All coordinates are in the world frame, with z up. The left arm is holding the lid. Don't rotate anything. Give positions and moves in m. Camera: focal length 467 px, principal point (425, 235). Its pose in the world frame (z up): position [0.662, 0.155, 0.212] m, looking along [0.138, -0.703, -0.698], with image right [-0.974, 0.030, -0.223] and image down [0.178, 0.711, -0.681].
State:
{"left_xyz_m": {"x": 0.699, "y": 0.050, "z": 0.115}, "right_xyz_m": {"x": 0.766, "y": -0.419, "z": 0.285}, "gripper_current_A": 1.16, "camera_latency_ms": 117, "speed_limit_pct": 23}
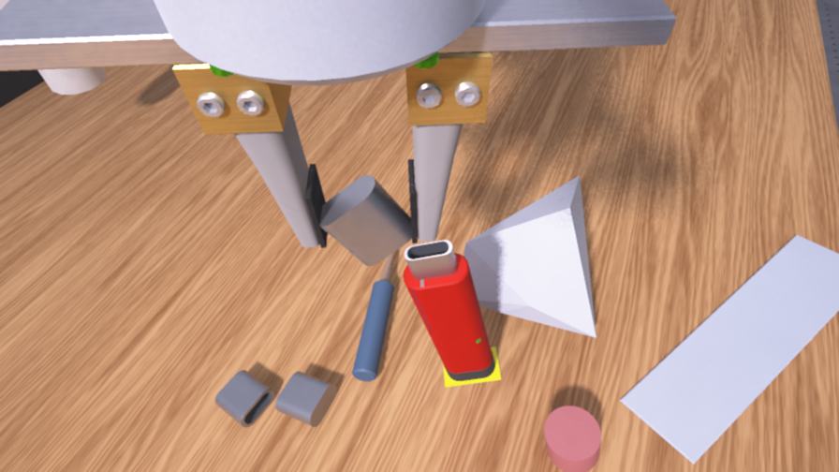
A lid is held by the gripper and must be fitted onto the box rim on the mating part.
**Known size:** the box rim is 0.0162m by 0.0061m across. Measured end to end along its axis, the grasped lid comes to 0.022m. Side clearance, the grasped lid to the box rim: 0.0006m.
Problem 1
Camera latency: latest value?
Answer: 117 ms
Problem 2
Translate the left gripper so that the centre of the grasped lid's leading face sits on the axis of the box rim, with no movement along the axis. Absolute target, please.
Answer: {"x": 0.688, "y": 0.050, "z": 0.115}
